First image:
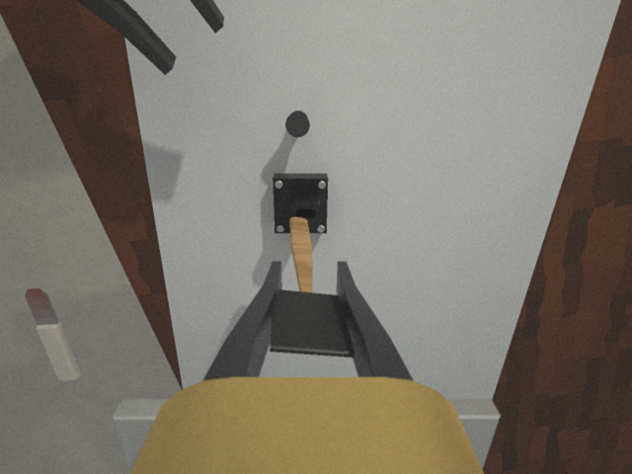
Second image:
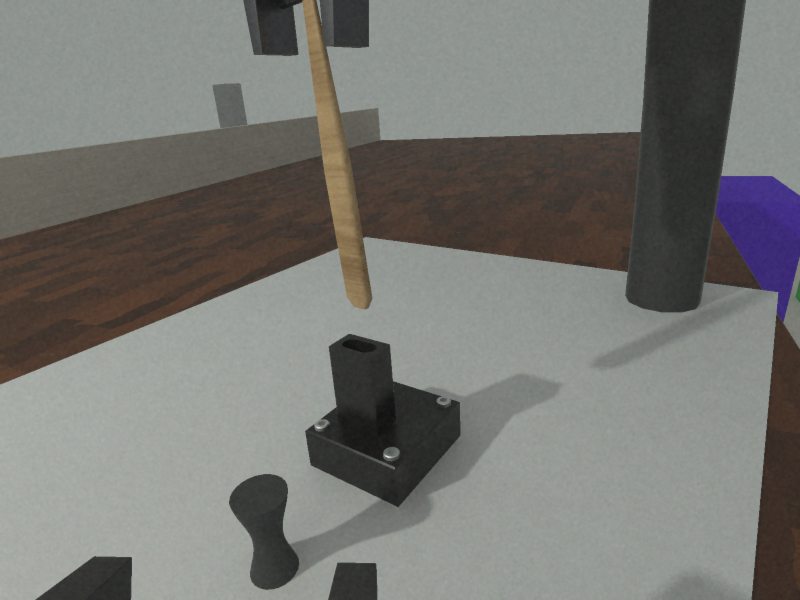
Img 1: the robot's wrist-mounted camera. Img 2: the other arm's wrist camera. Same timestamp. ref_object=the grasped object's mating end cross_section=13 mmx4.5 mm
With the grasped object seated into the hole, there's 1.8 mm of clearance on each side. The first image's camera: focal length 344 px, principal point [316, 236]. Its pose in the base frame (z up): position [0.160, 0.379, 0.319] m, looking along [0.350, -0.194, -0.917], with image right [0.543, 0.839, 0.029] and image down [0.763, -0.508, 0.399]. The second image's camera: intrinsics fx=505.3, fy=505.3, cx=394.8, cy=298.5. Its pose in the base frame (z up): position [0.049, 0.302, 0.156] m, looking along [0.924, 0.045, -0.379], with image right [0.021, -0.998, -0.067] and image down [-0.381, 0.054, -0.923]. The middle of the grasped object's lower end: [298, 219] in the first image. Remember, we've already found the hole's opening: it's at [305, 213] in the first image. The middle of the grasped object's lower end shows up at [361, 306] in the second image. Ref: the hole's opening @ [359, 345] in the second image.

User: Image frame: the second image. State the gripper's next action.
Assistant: Tilt the grasped object's back end 3.5° right, pivoting on its leading end. Roll it 8.5° counterclockwise, as seen from its back end. Move the grasped object 2.4 mm left and 5.7 mm away from the camera. Then guide it straight in.
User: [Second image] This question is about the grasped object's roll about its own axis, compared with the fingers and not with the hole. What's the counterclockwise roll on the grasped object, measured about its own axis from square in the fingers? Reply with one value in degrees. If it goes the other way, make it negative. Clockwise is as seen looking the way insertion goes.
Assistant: -8.4
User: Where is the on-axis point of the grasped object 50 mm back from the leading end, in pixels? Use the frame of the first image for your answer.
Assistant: [301, 245]
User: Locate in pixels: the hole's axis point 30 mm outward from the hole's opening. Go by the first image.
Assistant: [305, 227]
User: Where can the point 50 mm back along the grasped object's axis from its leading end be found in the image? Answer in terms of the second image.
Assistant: [339, 180]
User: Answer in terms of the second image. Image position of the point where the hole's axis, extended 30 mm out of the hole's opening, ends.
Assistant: [352, 279]
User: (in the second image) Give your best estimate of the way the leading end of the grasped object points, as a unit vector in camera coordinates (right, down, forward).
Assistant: [0.13, 0.92, 0.37]
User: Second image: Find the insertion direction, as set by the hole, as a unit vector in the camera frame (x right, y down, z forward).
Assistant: [0.07, 0.92, 0.38]
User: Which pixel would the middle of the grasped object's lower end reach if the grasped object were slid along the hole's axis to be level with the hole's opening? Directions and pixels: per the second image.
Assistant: [365, 351]
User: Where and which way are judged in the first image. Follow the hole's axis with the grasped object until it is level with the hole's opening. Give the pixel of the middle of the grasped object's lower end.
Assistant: [298, 210]
